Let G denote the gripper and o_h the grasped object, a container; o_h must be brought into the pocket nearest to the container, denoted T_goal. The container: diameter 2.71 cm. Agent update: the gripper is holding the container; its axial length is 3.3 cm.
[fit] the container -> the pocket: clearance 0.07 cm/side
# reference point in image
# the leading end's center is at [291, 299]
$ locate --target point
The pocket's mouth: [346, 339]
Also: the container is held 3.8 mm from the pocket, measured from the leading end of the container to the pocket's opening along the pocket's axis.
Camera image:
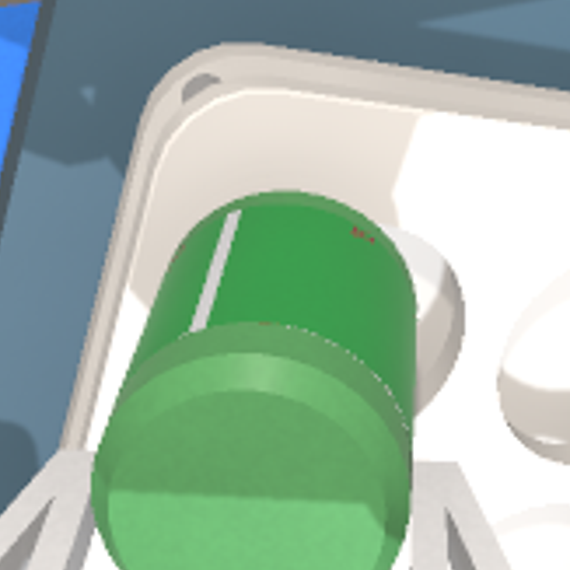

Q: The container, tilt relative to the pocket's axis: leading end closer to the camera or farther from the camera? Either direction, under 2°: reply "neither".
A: farther
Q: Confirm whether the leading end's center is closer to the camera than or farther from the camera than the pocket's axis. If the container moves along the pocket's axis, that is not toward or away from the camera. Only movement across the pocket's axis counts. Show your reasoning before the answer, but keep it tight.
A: Leading end at [291, 299], pocket at [346, 339]
Gap along the axis ≈ 3.8 mm
Pushed straight in, it lands at [283, 280]
Its miss has a component of 80.9 px closer to the camera
Scale that way ≈ 7.78 px/mm
Offset = 80.9 / 7.78 = 10.4 mm
So: closer
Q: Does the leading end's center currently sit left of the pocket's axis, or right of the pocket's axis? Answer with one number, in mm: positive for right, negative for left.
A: -3.8
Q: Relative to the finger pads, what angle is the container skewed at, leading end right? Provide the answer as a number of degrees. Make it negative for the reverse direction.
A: +1
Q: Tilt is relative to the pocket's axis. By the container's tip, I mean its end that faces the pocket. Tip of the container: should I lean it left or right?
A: Left.
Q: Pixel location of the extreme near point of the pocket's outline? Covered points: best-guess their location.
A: [304, 237]
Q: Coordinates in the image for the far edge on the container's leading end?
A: [326, 391]
